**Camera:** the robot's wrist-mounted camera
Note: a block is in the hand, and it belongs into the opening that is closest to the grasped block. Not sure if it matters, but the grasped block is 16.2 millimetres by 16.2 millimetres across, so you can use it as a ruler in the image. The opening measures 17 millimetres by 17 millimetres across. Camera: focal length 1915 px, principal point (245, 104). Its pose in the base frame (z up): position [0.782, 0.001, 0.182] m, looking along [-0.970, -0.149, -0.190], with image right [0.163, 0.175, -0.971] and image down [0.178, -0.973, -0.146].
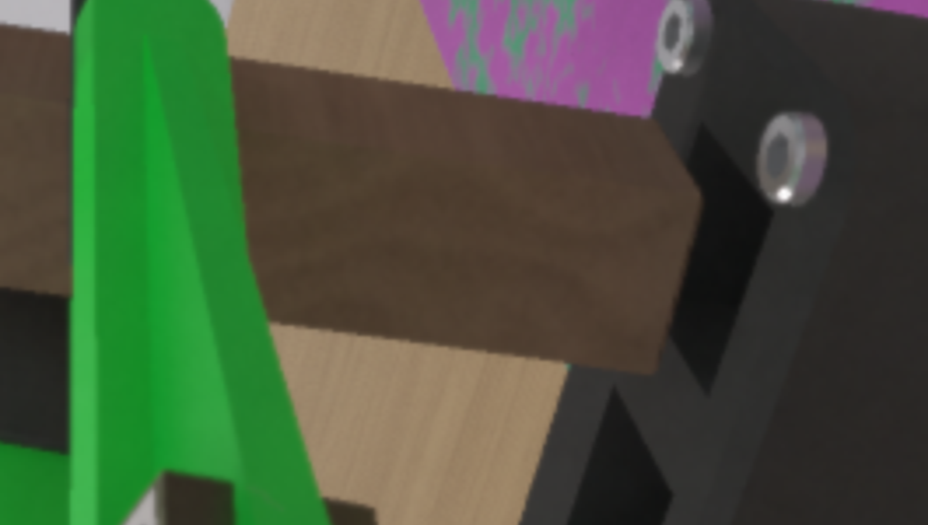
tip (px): (660, 244)
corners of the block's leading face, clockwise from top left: (662, 128), (704, 199), (659, 366), (621, 283)
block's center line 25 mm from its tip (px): (367, 202)
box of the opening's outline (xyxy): [643, 120, 774, 399]
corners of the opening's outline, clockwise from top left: (701, 120), (774, 212), (708, 399), (643, 293)
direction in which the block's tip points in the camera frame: [0.99, 0.14, 0.08]
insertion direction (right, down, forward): [0.97, 0.15, 0.19]
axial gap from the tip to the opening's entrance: 3 mm
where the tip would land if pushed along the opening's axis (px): (692, 248)
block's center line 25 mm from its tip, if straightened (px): (374, 203)

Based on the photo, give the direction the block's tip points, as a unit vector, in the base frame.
[0.11, 0.02, -0.99]

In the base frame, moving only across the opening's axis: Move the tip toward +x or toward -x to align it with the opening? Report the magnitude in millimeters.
3 mm +x

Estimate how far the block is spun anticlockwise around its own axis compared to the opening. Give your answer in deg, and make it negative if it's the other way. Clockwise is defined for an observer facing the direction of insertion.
2

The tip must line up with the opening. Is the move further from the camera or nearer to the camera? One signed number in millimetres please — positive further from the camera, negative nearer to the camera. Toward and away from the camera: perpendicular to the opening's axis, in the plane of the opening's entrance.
-3

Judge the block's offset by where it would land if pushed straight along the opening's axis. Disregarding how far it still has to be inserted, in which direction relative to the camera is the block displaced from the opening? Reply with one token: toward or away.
away

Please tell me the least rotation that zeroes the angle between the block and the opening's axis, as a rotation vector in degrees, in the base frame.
[-1, 6, 0]

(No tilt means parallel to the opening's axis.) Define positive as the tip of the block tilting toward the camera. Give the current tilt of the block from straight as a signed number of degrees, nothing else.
6

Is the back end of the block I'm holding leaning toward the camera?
No.

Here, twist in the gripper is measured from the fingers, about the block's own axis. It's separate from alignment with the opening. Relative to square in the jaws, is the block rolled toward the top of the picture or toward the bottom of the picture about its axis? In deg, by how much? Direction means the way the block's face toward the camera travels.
24 degrees up
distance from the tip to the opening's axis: 3 mm
